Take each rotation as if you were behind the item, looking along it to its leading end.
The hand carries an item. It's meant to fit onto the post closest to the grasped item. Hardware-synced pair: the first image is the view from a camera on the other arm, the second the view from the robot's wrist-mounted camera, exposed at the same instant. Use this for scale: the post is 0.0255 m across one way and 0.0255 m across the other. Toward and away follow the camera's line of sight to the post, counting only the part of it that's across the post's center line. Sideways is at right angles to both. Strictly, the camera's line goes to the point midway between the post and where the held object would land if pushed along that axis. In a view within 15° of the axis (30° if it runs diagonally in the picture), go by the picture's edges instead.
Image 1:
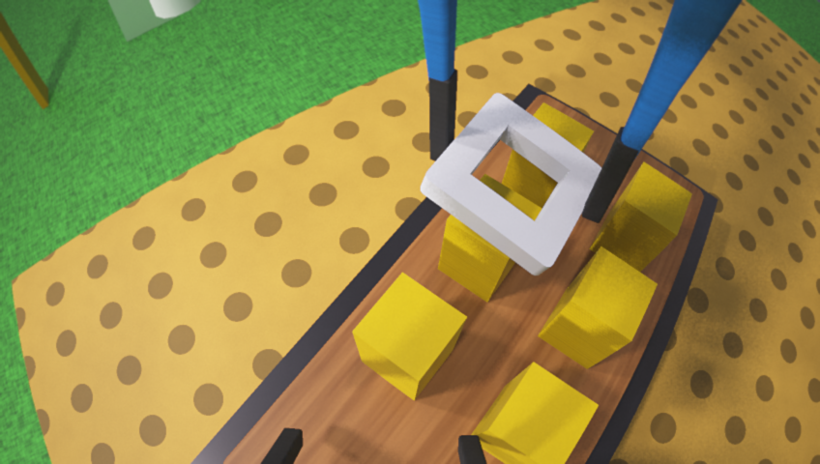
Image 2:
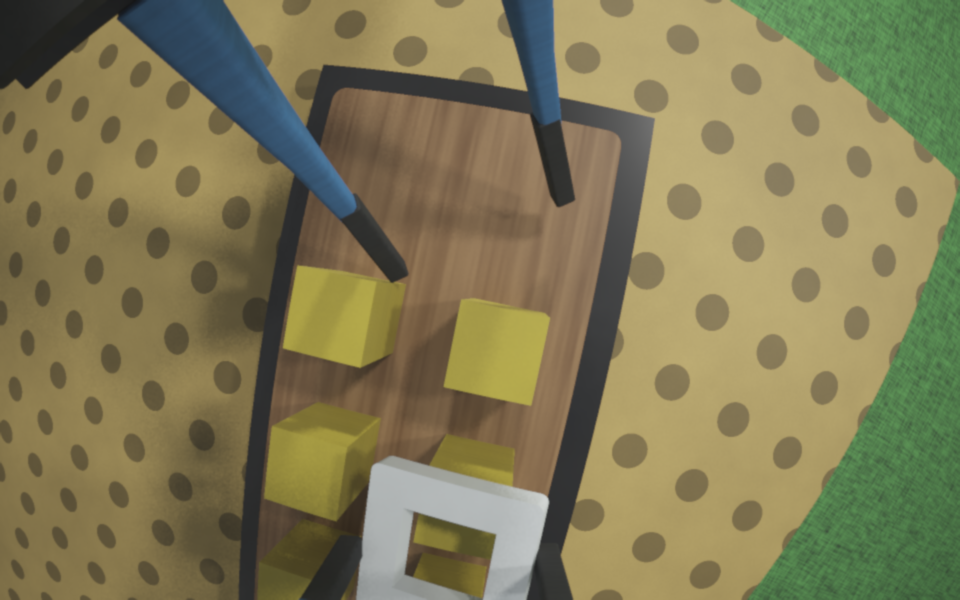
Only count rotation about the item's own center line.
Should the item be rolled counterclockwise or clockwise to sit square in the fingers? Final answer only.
counterclockwise
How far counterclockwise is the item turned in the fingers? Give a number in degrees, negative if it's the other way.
-9
